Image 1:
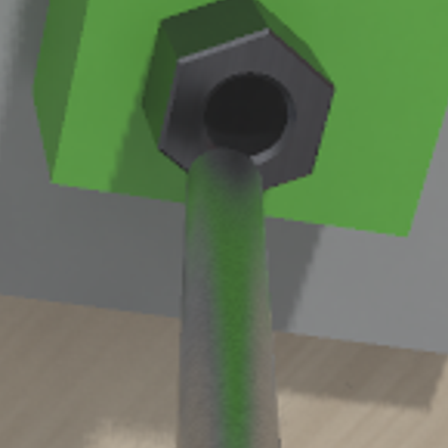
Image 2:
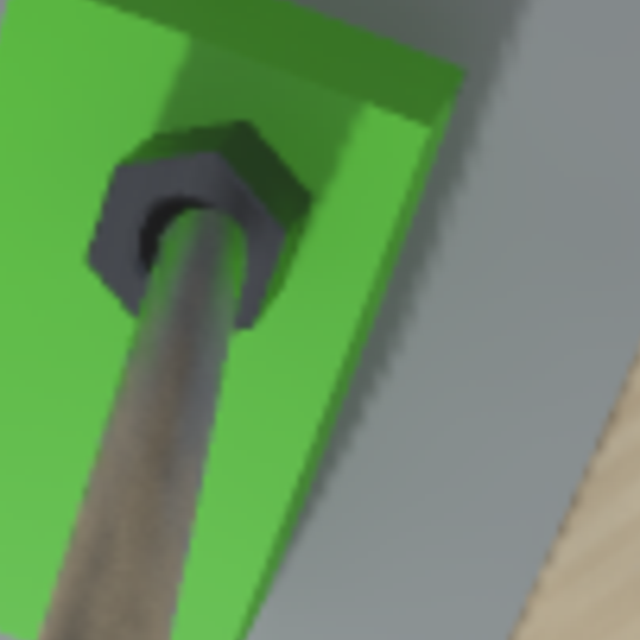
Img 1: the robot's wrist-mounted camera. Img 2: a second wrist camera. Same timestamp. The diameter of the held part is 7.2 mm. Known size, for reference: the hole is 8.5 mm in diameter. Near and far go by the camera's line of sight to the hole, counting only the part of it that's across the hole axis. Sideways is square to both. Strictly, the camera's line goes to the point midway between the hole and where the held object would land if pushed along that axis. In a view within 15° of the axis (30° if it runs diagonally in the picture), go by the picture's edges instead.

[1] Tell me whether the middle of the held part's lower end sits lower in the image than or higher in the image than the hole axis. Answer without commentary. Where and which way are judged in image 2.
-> higher

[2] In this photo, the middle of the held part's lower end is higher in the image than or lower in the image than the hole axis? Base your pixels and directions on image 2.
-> higher

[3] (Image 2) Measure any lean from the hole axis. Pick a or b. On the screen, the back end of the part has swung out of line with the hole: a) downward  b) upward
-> a

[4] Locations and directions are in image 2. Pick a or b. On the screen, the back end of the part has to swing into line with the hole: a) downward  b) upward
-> b

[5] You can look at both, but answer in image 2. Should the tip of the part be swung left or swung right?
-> It should be swung right.

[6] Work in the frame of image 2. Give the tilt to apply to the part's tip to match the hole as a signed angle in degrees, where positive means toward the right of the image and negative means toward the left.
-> +9°
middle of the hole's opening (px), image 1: (247, 119)
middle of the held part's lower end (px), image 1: (223, 184)
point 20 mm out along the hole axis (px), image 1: (288, 201)
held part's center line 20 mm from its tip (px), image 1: (225, 265)
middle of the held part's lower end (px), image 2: (204, 249)
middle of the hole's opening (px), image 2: (182, 249)
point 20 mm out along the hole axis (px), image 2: (116, 320)
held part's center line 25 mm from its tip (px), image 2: (172, 374)
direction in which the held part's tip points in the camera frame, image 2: [0.16, -0.40, 0.90]
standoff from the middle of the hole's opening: 8.4 mm
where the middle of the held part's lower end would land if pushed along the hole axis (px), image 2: (228, 222)
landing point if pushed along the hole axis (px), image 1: (209, 150)

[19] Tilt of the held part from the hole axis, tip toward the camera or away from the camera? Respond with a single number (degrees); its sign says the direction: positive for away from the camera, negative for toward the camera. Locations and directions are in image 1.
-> 7

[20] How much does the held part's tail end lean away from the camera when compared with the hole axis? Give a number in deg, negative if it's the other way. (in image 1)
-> -7
